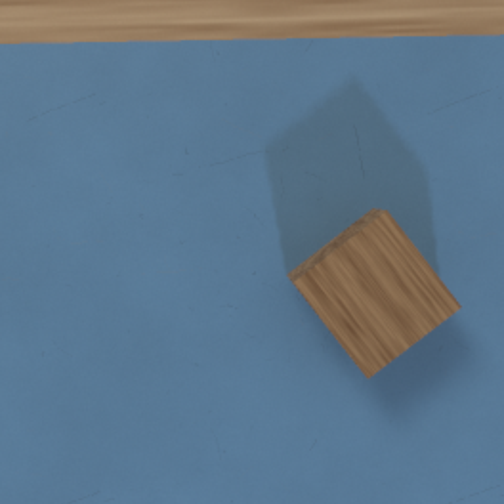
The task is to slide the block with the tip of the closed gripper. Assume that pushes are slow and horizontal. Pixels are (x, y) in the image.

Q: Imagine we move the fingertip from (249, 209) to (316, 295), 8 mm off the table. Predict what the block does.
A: It slides, and turns counterclockwise by about 35° (seen from above).
